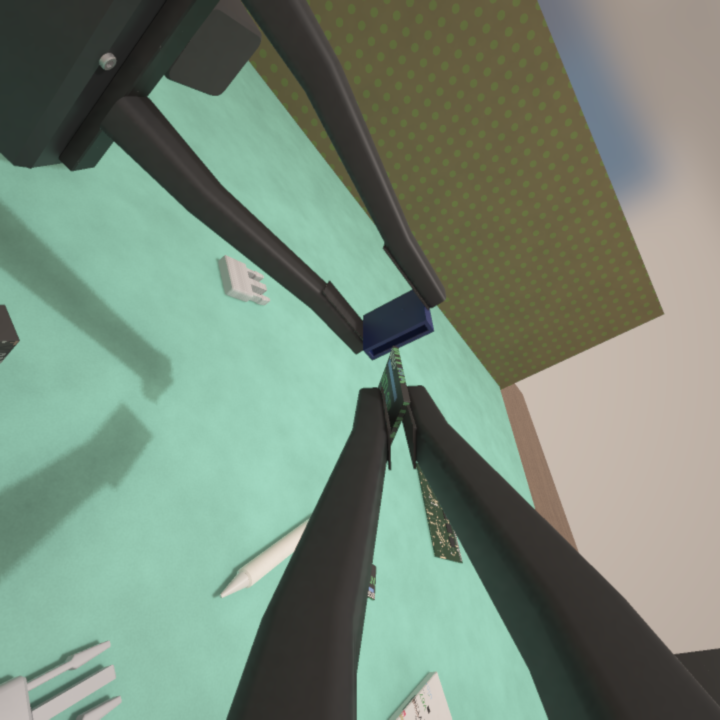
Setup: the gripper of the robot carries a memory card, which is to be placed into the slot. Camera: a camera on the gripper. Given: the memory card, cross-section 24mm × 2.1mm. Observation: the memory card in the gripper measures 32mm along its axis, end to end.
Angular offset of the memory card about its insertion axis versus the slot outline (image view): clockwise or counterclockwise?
counterclockwise
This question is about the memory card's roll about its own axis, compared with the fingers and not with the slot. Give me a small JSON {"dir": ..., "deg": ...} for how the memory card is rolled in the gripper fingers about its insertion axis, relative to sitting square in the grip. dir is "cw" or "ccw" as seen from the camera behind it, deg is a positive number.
{"dir": "cw", "deg": 18}
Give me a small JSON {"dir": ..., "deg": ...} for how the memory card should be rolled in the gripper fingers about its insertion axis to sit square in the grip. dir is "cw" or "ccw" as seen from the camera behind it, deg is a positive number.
{"dir": "ccw", "deg": 18}
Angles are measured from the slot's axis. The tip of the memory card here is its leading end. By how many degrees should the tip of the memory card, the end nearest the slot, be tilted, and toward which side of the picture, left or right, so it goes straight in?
3° to the right
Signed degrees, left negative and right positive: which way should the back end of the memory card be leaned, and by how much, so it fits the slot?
-3°
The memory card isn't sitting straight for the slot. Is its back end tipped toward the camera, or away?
Toward
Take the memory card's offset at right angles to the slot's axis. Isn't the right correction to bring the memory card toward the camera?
Yes
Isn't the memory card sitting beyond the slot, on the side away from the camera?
Yes
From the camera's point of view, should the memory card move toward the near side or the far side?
Toward the near side.
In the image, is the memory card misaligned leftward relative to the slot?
Yes
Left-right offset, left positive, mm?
5.6 mm
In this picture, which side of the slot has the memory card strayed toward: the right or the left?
It has strayed toward the left.
